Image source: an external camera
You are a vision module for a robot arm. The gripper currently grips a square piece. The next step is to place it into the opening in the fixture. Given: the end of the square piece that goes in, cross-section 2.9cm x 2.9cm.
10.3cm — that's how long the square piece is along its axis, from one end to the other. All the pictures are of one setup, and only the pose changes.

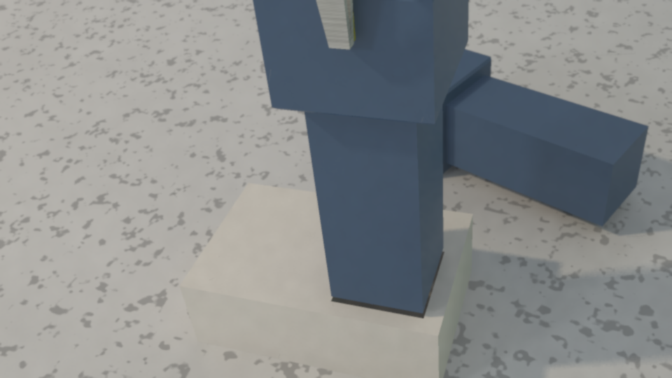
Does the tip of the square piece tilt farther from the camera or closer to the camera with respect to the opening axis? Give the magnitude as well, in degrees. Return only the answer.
0.0°

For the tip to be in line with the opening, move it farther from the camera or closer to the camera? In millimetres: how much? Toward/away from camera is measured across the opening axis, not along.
0 mm

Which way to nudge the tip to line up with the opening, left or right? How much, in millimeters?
0 mm

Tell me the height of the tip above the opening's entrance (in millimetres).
2 mm

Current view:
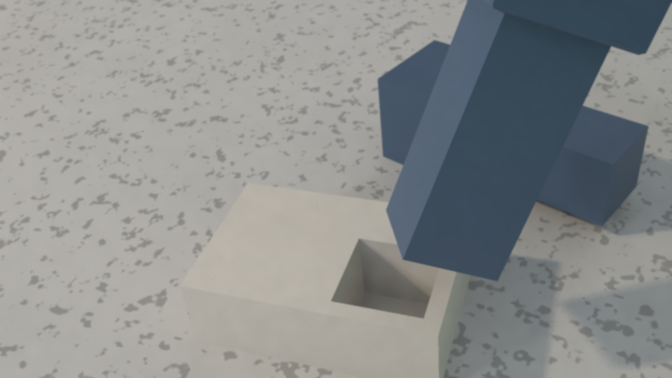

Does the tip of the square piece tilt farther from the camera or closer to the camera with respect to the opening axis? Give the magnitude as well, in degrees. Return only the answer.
Closer, 15.6°

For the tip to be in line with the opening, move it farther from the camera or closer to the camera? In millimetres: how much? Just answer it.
Farther, 5 mm

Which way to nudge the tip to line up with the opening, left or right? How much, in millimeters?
Left, 16 mm

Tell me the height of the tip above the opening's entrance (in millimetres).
18 mm

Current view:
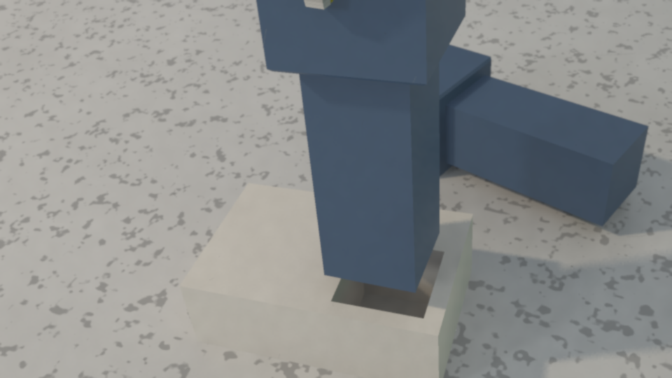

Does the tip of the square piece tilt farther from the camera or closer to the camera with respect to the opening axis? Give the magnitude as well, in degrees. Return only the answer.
Closer, 3.1°

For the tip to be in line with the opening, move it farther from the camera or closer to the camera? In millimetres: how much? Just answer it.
Closer, 2 mm

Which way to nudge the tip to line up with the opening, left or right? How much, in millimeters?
Right, 1 mm

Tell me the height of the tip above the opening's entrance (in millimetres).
8 mm

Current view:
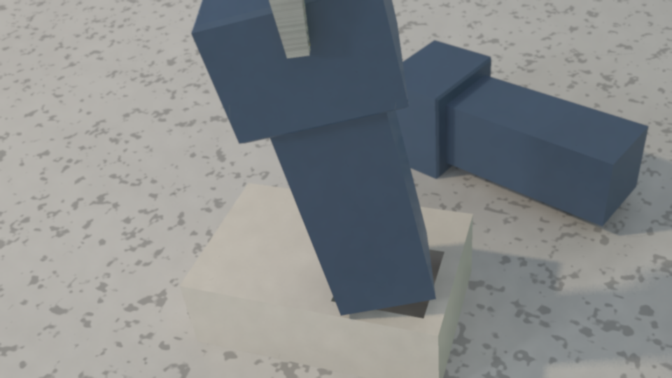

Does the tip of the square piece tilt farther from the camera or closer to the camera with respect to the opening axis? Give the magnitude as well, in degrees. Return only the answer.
Farther, 1.1°

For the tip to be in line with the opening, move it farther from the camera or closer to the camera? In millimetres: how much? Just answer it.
Farther, 3 mm

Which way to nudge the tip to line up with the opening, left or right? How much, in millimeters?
Right, 1 mm

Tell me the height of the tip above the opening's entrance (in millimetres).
5 mm

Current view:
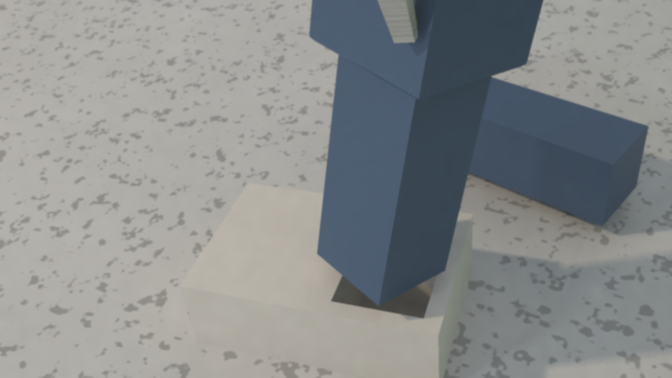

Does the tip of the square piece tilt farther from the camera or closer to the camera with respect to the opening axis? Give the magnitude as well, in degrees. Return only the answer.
Closer, 4.7°

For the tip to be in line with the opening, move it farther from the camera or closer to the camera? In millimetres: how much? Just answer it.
Closer, 1 mm

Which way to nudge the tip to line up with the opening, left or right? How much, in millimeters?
Right, 2 mm

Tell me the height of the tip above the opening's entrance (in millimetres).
5 mm

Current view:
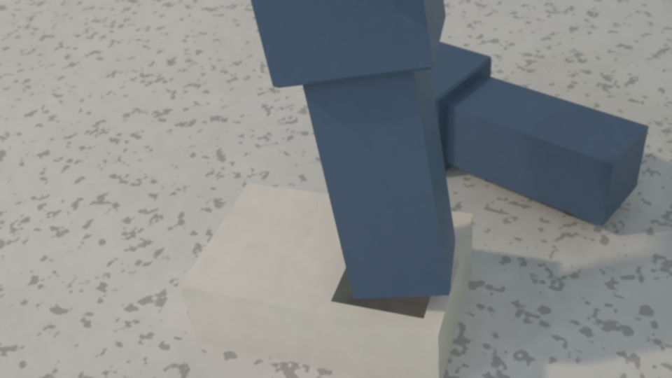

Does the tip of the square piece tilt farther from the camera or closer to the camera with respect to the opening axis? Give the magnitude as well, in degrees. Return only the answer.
Closer, 10.2°

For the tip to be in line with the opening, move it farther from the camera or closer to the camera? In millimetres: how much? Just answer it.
Farther, 2 mm

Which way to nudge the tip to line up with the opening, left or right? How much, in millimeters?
Left, 6 mm

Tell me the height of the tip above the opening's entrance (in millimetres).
5 mm

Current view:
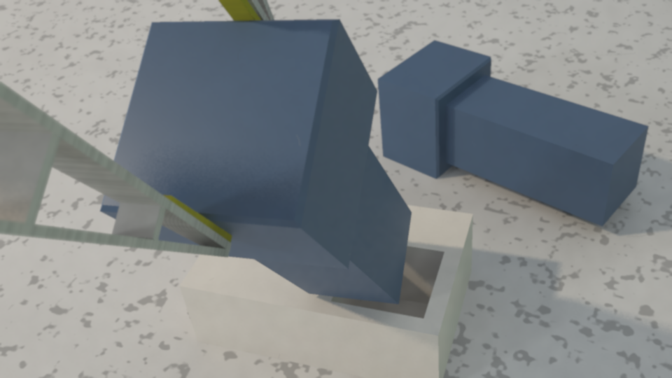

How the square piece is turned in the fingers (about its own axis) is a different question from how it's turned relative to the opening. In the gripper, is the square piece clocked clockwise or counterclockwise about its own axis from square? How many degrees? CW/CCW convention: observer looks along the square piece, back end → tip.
0.0°

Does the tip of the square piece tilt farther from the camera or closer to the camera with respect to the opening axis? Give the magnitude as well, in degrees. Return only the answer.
Farther, 30.3°

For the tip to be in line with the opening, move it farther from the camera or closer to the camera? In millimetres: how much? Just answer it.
Closer, 1 mm

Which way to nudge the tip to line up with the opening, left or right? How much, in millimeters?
Right, 8 mm

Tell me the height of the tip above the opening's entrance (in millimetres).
10 mm
